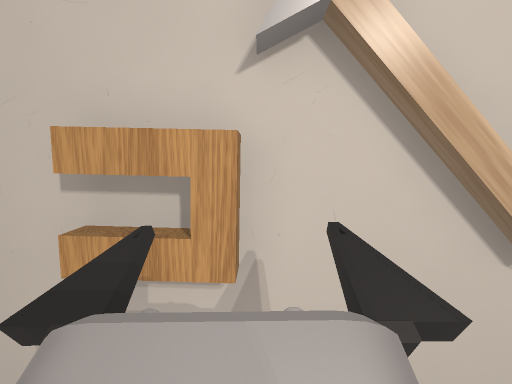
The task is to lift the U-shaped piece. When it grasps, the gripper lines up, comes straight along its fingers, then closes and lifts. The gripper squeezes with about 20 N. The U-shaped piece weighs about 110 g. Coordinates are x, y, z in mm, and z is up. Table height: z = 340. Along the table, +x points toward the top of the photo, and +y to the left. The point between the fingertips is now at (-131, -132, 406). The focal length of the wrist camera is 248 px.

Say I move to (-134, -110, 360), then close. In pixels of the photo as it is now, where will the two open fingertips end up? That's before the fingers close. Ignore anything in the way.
(150, 216) and (273, 214)

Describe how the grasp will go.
It's held firmly, and lifts cleanly.
